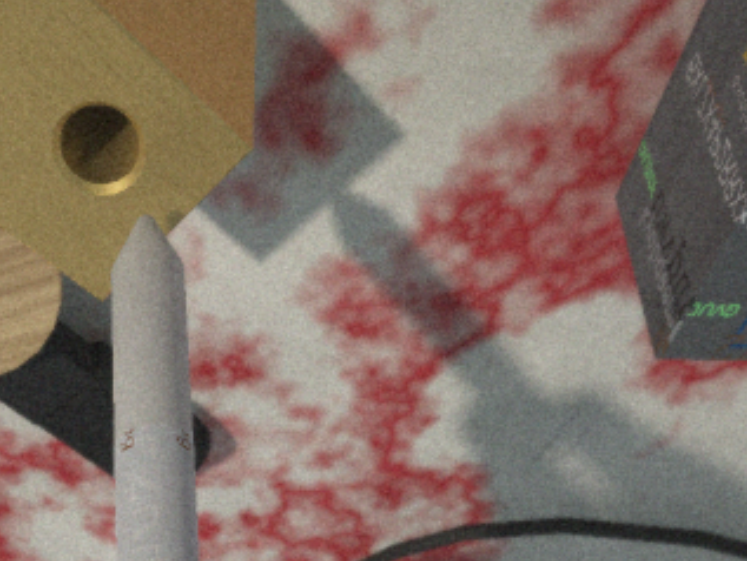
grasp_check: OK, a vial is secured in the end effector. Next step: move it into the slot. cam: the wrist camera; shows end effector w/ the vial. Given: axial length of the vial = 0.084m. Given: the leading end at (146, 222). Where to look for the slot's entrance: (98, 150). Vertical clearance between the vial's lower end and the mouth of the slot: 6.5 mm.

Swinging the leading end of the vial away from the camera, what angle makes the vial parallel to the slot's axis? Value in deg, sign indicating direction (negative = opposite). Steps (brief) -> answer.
Leading end at (146, 222)
50 mm back along its center line: (155, 501)
If it were straight, that would be at (122, 469)
The difference has a component of 32.0 px further from the camera
At about 4.84 px/mm, that's 32.0 / 4.84 = 6.6 mm
Its rear end leans asin(6.6 / 50) = 8° that way, so its leading end points nearer to the camera
So: 8

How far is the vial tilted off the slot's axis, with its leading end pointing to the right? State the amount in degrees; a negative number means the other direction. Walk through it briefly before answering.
Leading end at (146, 222)
50 mm back along its center line: (155, 501)
If it were straight, that would be at (122, 469)
The difference has a component of 39.6 px to the right
At about 7.27 px/mm, that's 39.6 / 7.27 = 5.4 mm
Its rear end leans asin(5.4 / 50) = 6° that way, so its leading end points to the left
So: -6

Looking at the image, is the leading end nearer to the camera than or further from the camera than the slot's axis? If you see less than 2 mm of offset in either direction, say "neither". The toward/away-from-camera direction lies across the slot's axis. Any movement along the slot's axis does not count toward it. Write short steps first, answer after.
Leading end at (146, 222), slot at (98, 150)
Gap along the axis ≈ 6.5 mm
Pushed straight in, it lands at (148, 195)
Its miss has a component of 37.3 px further from the camera
Scale that way ≈ 6.12 px/mm
Offset = 37.3 / 6.12 = 6.1 mm
So: further

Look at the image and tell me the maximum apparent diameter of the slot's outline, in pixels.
82

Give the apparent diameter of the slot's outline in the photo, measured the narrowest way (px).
77

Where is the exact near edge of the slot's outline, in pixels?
(102, 109)

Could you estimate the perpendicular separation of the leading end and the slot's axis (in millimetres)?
10.5
